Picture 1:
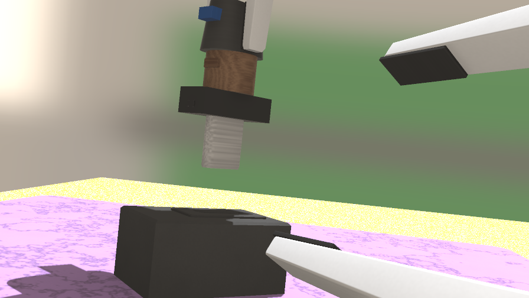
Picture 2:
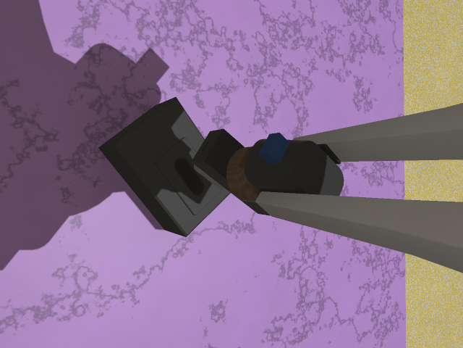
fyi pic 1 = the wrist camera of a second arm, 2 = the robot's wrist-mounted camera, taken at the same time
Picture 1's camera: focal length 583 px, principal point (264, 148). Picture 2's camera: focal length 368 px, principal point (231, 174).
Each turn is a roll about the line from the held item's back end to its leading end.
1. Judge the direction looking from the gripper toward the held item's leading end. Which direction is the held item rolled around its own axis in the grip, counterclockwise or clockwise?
Counterclockwise
